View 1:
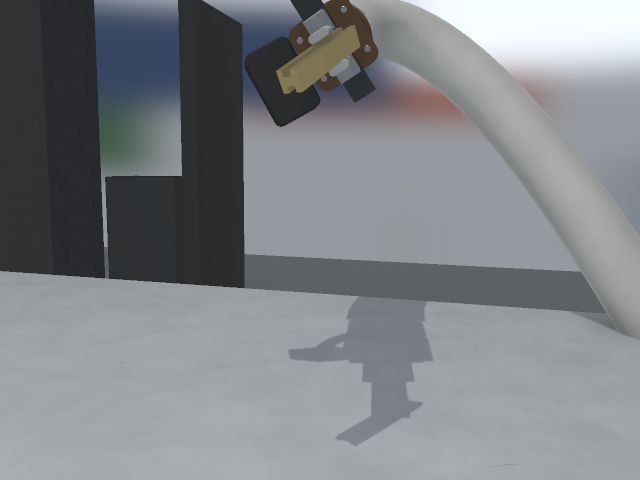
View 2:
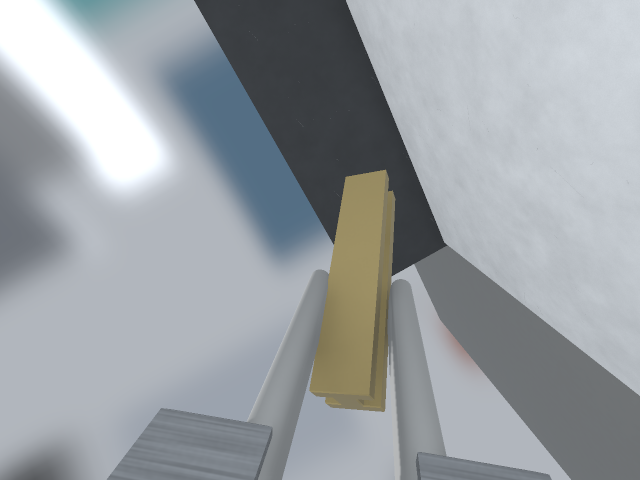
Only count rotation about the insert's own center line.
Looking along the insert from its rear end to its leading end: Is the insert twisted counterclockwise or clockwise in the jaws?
counterclockwise
